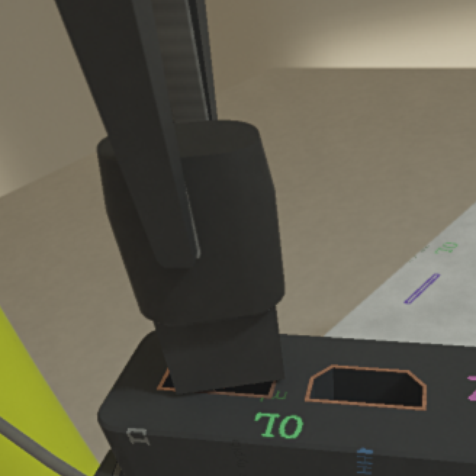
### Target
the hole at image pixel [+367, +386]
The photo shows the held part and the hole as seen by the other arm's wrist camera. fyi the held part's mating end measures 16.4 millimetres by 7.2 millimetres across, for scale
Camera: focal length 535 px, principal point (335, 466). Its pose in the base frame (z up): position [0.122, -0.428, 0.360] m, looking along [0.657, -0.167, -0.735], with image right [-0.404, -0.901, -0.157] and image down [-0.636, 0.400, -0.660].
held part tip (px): (230, 373)
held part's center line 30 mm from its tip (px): (184, 164)
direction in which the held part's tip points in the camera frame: [0.02, 0.66, 0.75]
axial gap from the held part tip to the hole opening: 0.7 mm
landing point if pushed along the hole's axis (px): (230, 376)

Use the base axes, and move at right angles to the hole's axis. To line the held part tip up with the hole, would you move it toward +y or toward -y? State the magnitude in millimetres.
-y, 18.1 mm

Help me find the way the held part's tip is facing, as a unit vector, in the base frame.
[0.07, 0.12, -0.99]

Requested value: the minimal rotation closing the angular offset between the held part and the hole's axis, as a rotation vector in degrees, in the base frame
[0, 0, 0]

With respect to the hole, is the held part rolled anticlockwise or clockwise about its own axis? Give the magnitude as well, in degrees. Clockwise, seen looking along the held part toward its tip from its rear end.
anticlockwise, 19°

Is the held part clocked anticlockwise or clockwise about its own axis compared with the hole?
anticlockwise

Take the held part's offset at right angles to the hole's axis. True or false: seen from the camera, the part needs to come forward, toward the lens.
True

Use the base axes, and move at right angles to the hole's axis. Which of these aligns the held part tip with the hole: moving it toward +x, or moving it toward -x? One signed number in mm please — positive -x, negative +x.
11.1

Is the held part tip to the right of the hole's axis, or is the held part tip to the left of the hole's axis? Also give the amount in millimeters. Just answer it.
left, 20.9 mm

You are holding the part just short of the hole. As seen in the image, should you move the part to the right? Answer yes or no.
Yes

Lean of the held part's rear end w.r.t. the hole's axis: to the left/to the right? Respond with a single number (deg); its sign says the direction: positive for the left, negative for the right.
0

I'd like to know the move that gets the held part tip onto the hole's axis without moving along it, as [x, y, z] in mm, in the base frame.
[-11.1, -18.1, -3.0]
